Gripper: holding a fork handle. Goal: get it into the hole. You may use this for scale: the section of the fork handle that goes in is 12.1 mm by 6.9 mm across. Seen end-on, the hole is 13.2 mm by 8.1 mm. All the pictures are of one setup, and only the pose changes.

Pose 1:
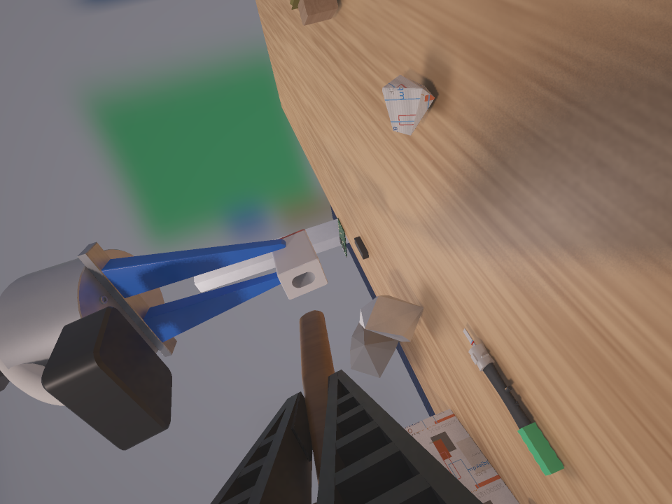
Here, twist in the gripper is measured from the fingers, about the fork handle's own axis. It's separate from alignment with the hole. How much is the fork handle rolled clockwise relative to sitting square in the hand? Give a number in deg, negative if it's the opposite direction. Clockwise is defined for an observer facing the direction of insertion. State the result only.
7
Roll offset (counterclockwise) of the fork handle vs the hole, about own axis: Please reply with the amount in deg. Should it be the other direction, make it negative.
1
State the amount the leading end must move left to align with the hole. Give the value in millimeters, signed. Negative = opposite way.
-2.1

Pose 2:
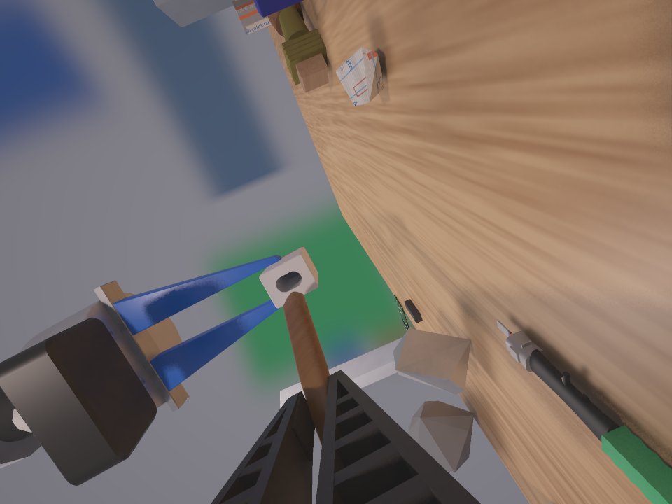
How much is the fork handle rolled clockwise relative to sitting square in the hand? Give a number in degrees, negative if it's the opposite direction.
-28
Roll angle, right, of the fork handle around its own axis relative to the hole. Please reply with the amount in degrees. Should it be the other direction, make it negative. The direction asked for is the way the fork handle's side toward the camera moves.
-28
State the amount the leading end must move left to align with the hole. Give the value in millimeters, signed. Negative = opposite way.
2.2

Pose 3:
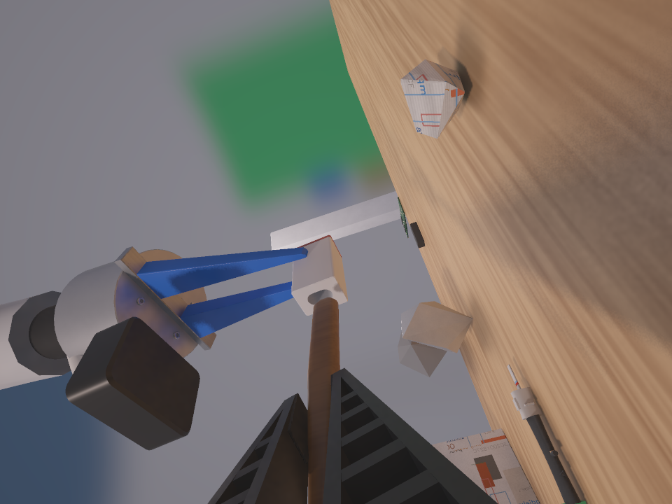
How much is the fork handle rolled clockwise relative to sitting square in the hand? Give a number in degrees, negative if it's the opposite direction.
2
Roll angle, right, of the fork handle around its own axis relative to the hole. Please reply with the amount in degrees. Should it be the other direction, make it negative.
0
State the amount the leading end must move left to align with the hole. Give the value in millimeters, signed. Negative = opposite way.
2.7

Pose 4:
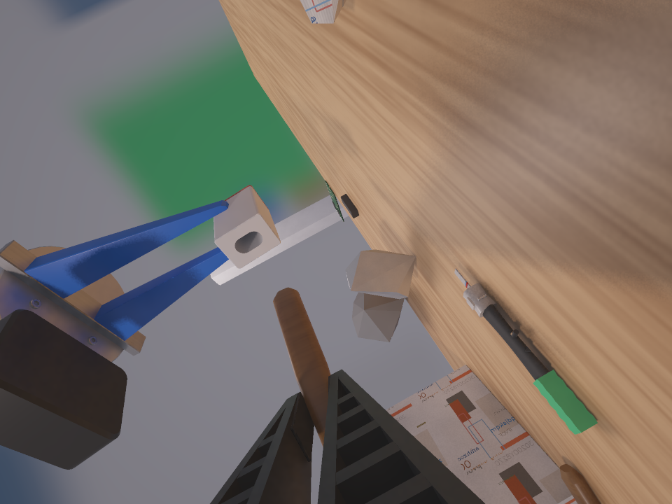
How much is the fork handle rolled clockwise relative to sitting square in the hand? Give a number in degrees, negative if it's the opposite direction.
7
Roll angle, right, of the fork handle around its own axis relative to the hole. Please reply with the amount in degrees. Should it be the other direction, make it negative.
10
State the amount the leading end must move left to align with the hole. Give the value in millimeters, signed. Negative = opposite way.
9.3

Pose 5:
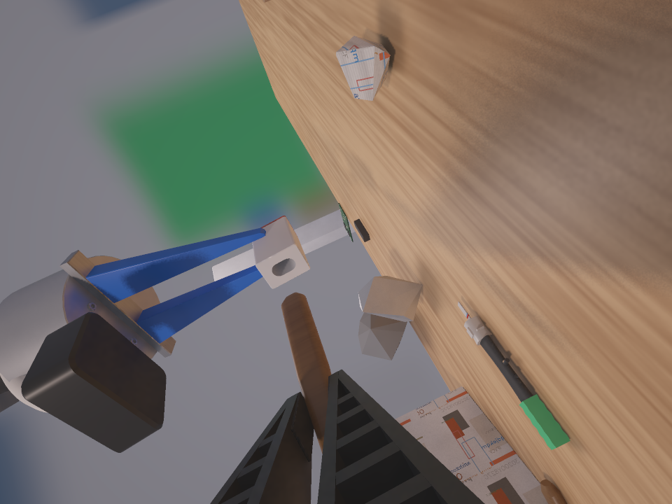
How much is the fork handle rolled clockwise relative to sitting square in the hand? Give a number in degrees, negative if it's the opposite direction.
0
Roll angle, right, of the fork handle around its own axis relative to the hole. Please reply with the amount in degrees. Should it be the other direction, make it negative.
0
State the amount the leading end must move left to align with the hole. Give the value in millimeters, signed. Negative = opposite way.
0.0

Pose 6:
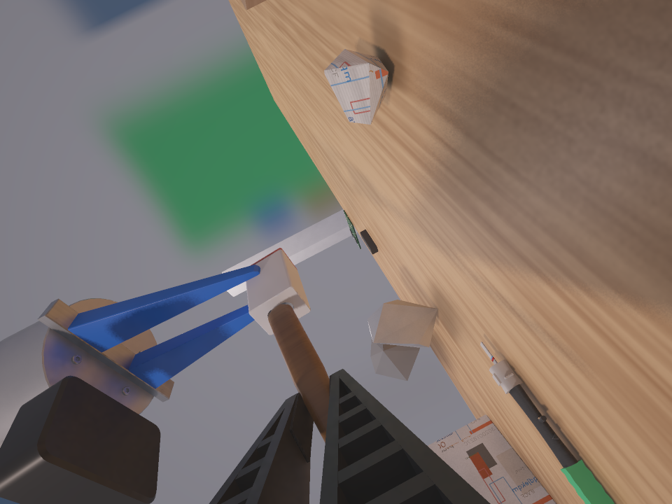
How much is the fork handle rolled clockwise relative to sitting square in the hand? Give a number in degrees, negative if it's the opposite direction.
0
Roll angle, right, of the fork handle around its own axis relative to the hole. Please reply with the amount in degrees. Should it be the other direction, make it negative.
4
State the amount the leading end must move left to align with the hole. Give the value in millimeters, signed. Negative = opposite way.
-0.9

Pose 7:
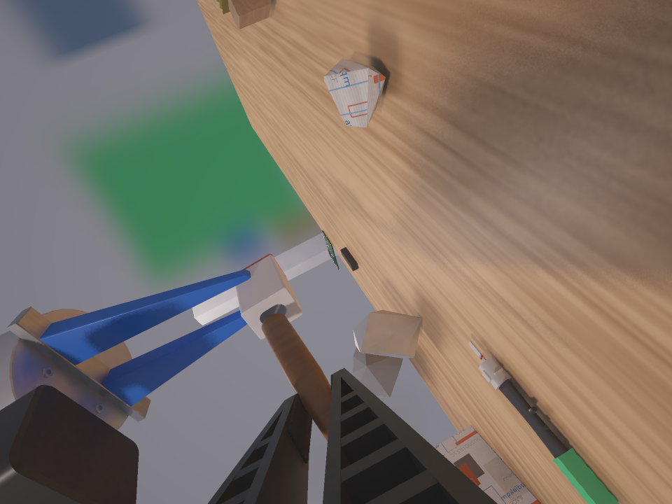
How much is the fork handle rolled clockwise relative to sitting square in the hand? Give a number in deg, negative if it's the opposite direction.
6
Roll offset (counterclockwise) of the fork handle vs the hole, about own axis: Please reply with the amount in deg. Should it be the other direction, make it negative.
-7
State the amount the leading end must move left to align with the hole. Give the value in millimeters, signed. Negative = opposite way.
-1.4

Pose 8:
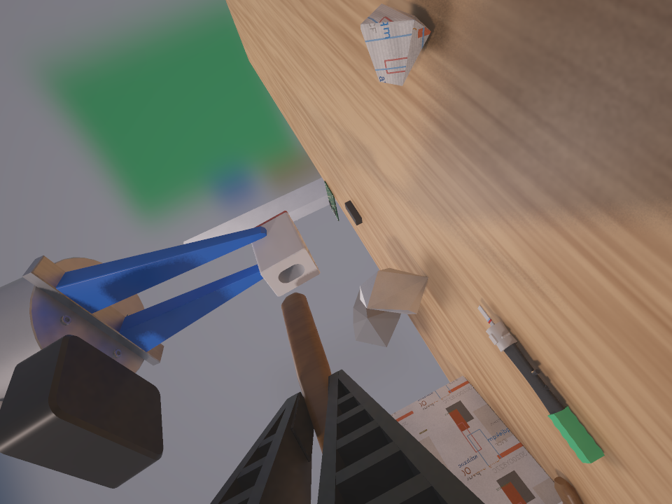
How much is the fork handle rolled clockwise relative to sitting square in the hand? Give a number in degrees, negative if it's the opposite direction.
0
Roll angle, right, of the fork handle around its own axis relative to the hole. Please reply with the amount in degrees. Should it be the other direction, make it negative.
0
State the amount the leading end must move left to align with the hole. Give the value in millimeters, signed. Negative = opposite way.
-3.7
